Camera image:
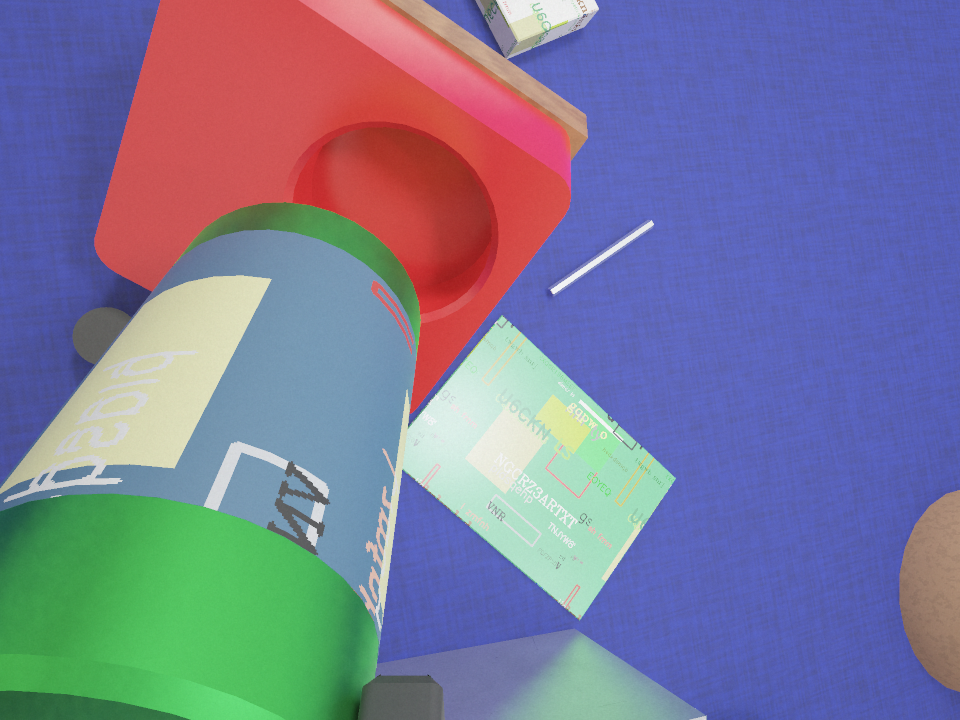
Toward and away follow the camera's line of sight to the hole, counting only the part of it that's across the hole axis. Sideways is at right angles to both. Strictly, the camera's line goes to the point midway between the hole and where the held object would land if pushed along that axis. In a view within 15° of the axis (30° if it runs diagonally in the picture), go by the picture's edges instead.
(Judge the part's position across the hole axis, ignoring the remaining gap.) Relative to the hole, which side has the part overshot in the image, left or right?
Left
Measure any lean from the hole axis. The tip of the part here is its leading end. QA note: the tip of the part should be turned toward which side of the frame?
Right
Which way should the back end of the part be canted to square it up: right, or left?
It should be canted left.
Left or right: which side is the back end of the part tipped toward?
Right
